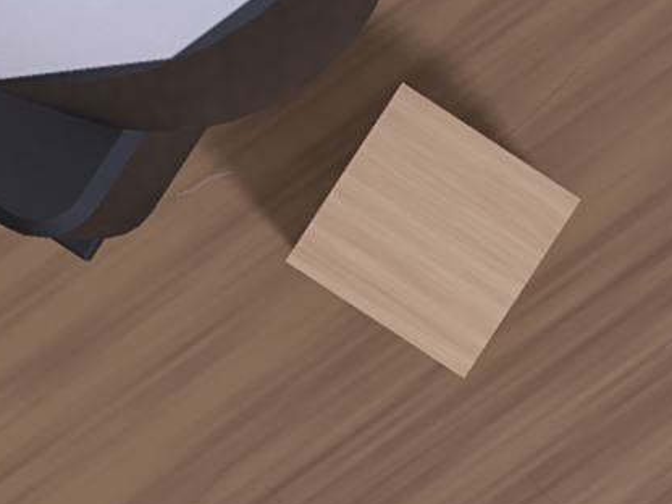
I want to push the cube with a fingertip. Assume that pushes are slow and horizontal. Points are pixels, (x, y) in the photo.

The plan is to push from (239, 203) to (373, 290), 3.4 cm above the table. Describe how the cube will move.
It slides, and turns counterclockwise by about 25° (seen from above).
